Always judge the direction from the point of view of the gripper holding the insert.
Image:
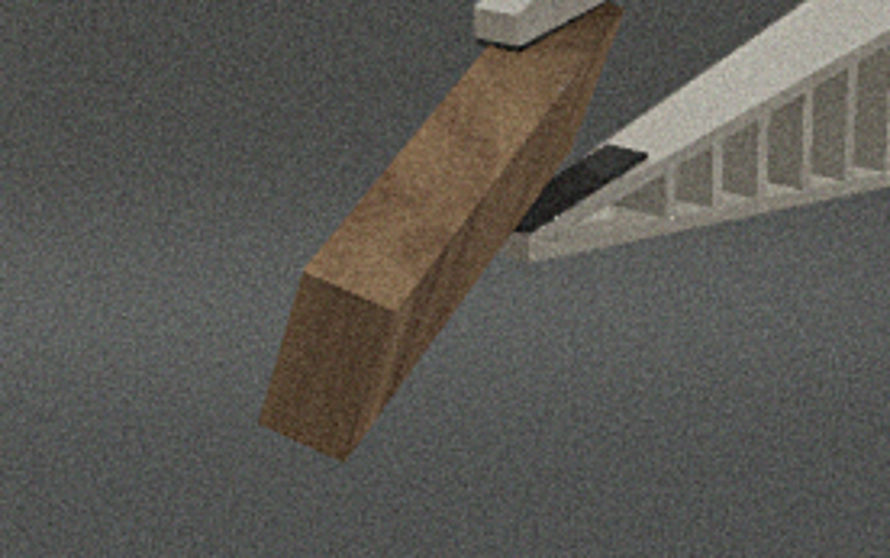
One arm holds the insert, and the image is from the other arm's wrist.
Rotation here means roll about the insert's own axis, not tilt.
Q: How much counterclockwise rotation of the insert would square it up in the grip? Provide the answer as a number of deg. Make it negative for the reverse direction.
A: -22.1
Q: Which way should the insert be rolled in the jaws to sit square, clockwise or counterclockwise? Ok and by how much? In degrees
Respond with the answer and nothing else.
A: clockwise, 22.1 degrees
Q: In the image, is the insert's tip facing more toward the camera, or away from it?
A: toward
